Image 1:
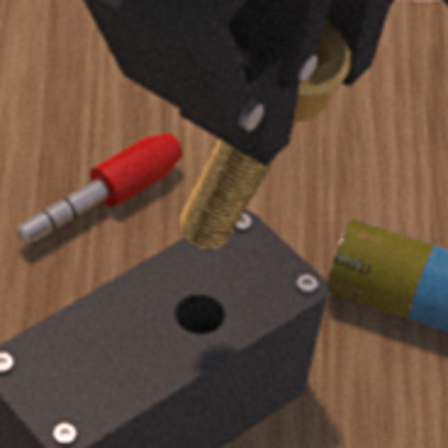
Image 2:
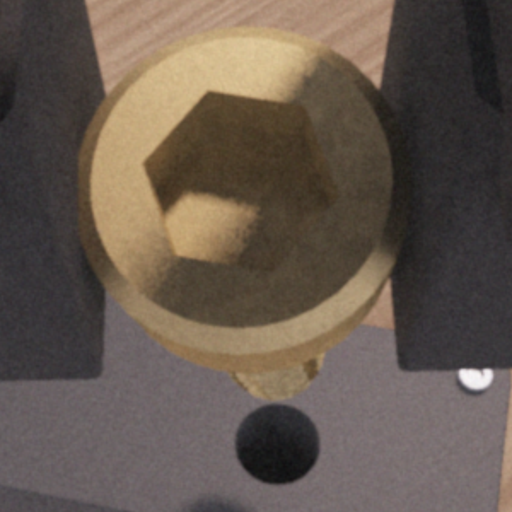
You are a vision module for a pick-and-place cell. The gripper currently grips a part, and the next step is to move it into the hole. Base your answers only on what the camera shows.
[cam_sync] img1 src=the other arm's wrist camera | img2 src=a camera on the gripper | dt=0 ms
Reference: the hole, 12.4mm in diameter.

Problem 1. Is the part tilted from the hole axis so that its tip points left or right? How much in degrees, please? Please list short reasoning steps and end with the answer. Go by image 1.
Tip at [205, 226]
20 mm back along its center line: [229, 181]
If it were straight, that would be at [212, 163]
The difference has a component of 19.5 px right
At about 4.77 px/mm, that's 19.5 / 4.77 = 4.1 mm
Its rear end leans asin(4.1 / 20) = 12° that way, so its tip points left
So: left, 12 deg
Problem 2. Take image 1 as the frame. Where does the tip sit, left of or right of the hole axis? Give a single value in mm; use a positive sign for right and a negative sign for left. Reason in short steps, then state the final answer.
Tip at [205, 226], hole at [199, 314]
Gap along the axis ≈ 32.0 mm
Pushed straight in, it lands at [195, 315]
Its miss has a component of 4.3 px left
Scale that way ≈ 4.15 px/mm
Offset = 4.3 / 4.15 = 1.0 mm
So: -1.0
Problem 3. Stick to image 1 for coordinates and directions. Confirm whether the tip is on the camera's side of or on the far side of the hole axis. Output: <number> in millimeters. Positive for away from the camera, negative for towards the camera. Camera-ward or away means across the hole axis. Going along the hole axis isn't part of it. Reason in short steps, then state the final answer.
Image 1: tip at [205, 226], hole at [199, 314]
Image 2: tip at [273, 350], hole at [277, 443]
Let g be the gap along the axis, d the offset away from image 1's camera, and s the offset to the right in image 1
s ≈ -1.0 mm
In image 1 it looks 19.4 mm out along the axis: 0.62 g + 0.79 d = 19.4
In image 2 it looks -0.9 mm across the axis (right is positive): 0.8 d + 0.61 s = -0.9
Solving: g = 31.8 mm, d = -0.4 mm
So: -0.4
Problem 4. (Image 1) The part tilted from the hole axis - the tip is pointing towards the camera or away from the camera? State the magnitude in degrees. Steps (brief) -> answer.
Tip at [205, 226]
20 mm back along its center line: [229, 181]
If it were straight, that would be at [212, 163]
The difference has a component of 13.2 px towards the camera
At about 3.51 px/mm, that's 13.2 / 3.51 = 3.8 mm
Its rear end leans asin(3.8 / 20) = 11° that way, so its tip points away from the camera
So: away, 11 deg
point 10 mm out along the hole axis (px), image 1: [202, 288]
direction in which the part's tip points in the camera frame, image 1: [-0.18, 0.34, 0.92]
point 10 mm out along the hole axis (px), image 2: [278, 419]
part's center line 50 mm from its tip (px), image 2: [254, 253]
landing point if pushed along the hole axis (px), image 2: [271, 439]
